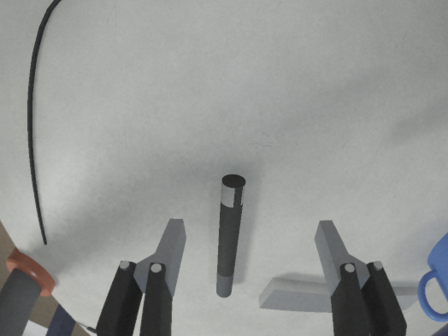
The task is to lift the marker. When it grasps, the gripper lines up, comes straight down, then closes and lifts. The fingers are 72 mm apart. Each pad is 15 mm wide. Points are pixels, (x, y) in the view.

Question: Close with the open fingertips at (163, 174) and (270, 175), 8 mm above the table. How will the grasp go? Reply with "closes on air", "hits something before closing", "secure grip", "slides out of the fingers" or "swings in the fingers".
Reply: secure grip
